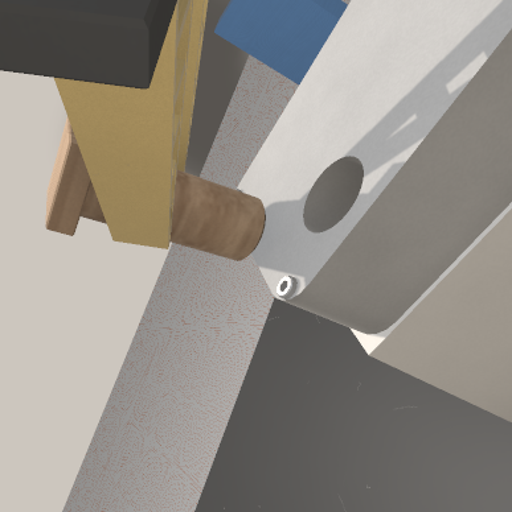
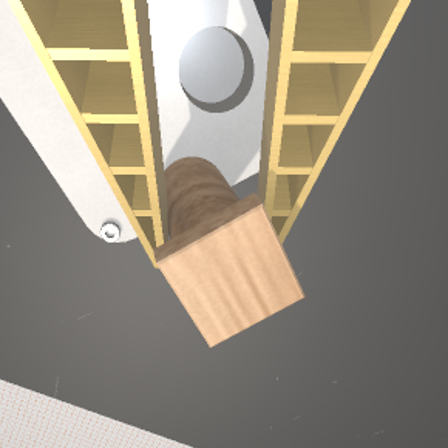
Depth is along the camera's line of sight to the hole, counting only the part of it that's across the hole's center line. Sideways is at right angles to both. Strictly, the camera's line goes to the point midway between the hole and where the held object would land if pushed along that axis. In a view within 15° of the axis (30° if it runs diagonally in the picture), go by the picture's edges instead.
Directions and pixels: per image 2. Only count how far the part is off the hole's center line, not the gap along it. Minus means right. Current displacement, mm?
8 mm
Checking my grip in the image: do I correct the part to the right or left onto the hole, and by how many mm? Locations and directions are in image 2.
Right, 8 mm
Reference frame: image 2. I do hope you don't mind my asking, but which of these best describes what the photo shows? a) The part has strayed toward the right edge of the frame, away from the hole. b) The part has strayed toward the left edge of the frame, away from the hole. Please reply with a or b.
b
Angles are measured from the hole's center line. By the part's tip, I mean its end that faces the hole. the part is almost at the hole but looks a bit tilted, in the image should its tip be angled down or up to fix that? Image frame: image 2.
its tip should be angled down.
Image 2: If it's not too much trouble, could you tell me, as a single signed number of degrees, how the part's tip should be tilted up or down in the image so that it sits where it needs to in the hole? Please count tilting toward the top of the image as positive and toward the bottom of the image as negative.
-3°
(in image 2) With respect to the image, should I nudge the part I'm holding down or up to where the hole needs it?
up
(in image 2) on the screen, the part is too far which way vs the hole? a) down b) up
a
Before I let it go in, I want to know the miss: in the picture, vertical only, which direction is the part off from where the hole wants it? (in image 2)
Down
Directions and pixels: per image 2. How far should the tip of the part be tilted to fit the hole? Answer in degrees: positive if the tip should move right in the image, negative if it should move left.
+6°
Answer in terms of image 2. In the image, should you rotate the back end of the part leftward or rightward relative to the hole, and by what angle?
Leftward, 6°
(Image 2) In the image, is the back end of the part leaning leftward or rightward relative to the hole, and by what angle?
Rightward, 6°
